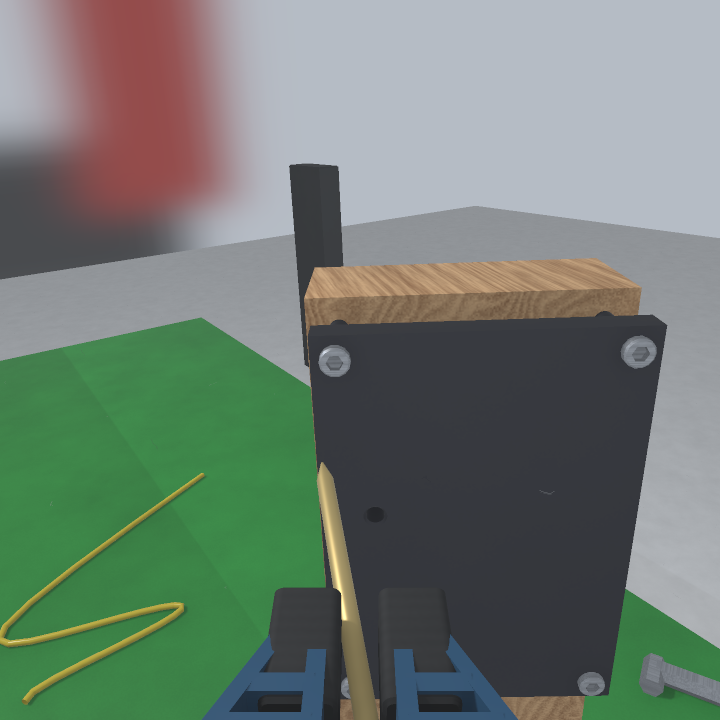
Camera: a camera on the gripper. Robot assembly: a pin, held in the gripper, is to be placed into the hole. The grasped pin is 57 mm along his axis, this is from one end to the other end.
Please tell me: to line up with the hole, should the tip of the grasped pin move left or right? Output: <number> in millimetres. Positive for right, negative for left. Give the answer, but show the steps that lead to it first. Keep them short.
Tip at (322, 463), hole at (375, 516)
Gap along the axis ≈ 20.9 mm
Pushed straight in, it lands at (328, 412)
Its miss has a component of 51.1 px left
Scale that way ≈ 4.35 px/mm
Offset = 51.1 / 4.35 = 11.7 mm
So: 11.7
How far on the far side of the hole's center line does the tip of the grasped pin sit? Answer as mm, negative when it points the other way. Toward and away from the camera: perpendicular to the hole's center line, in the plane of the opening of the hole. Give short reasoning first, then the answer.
Tip at (322, 463), hole at (375, 516)
Gap along the axis ≈ 20.9 mm
Pushed straight in, it lands at (328, 412)
Its miss has a component of 101.1 px towards the camera
Scale that way ≈ 3.75 px/mm
Offset = 101.1 / 3.75 = 27.0 mm
So: -27.0
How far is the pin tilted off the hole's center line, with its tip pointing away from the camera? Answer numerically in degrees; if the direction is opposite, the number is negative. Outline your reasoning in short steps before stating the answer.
If it were straight, the pin would be seen about 32° from end-on
It's seen about 43° from end-on
Its tail end leans 43 - 32 = 11° away from the camera, so its tip points towards the camera
So: -11
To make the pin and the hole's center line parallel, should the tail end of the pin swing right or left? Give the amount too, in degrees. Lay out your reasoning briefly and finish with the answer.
Tip at (322, 463)
30 mm back along its center line: (345, 599)
If it were straight, that would be at (307, 573)
The difference has a component of 38.7 px right
At about 6.82 px/mm, that's 38.7 / 6.82 = 5.7 mm
Its tail end leans asin(5.7 / 30) = 11° that way, so its tip points left
So: 11 degrees left
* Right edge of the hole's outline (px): (384, 516)
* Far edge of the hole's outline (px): (374, 523)
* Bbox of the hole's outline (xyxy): [366, 508, 384, 523]
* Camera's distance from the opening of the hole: 15.0 cm
